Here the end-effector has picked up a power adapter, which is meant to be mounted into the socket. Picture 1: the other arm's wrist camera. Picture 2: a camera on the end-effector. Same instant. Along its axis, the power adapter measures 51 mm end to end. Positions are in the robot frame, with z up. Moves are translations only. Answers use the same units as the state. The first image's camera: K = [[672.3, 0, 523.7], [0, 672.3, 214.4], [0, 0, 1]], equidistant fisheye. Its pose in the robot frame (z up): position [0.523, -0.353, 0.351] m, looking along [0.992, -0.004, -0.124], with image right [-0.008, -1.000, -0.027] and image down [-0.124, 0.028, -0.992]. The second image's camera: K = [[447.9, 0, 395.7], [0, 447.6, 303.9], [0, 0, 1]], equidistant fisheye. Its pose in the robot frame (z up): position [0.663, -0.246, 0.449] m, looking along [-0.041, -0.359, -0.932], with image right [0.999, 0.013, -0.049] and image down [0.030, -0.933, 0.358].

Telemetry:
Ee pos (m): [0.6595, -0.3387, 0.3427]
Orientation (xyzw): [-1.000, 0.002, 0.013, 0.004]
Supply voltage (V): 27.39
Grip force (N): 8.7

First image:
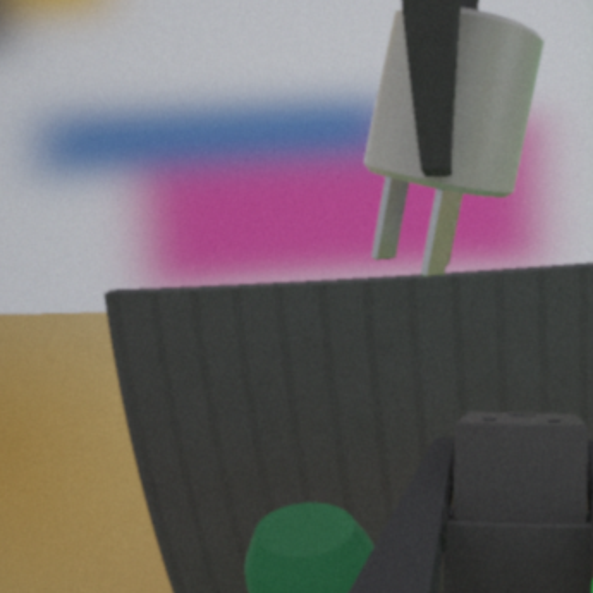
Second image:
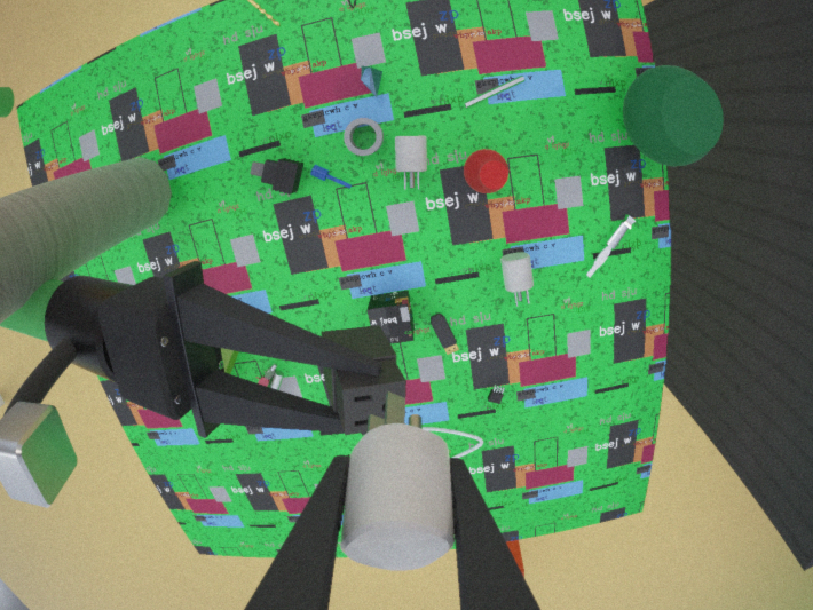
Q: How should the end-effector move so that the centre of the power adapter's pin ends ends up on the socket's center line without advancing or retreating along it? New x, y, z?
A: [0.6585, -0.3600, 0.3419]
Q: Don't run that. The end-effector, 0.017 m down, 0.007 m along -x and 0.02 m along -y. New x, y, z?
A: [0.6525, -0.3587, 0.3257]
